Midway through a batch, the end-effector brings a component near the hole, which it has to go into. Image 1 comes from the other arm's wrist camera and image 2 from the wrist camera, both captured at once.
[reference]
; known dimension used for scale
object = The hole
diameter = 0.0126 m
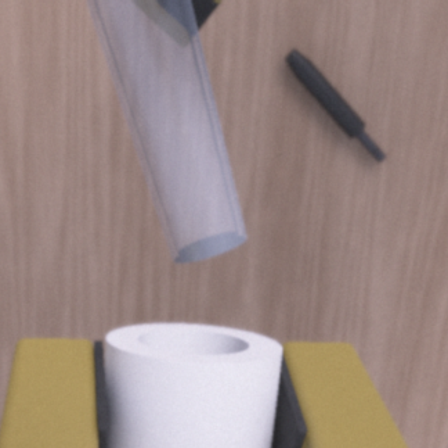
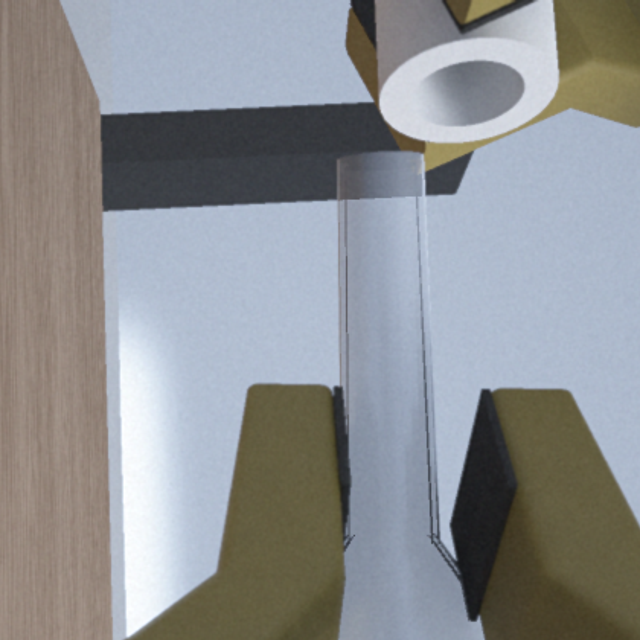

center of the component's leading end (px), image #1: [209, 249]
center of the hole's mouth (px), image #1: [193, 341]
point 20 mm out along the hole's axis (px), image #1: [208, 154]
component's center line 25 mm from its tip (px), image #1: [148, 34]
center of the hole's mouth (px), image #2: [467, 95]
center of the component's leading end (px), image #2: [380, 158]
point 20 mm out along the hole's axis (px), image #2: [477, 263]
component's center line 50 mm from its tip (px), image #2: [392, 598]
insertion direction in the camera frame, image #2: [-0.02, -0.99, 0.17]
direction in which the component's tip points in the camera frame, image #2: [-0.05, -0.98, -0.20]
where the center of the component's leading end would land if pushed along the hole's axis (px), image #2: [377, 80]
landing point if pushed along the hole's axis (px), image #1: [203, 323]

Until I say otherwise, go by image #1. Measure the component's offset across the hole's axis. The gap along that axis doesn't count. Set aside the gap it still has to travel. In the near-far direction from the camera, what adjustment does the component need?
Move it nearer the camera.

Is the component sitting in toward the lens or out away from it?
out

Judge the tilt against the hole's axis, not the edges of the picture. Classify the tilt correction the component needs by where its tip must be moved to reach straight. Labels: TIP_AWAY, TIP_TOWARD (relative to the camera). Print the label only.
TIP_TOWARD

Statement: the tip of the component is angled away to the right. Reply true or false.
true
